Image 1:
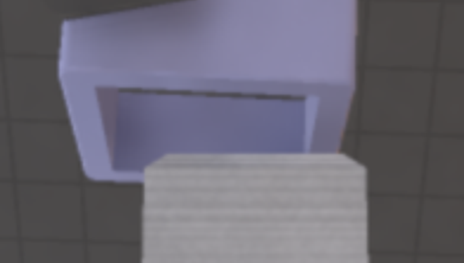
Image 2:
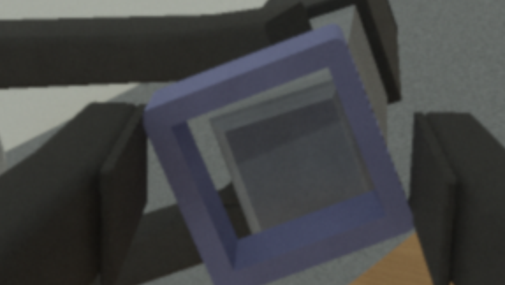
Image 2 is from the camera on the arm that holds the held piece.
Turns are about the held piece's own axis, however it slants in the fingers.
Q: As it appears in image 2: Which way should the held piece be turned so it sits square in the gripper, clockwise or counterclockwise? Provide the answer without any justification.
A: Clockwise
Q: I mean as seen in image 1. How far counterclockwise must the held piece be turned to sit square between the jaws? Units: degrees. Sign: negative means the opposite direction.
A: 23
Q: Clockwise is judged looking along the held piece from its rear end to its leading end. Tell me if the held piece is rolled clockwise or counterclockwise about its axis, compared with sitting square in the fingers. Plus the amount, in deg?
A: 23 deg counterclockwise
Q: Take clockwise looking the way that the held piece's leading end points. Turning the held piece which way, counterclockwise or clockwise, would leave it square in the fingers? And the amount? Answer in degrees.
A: 23 deg clockwise
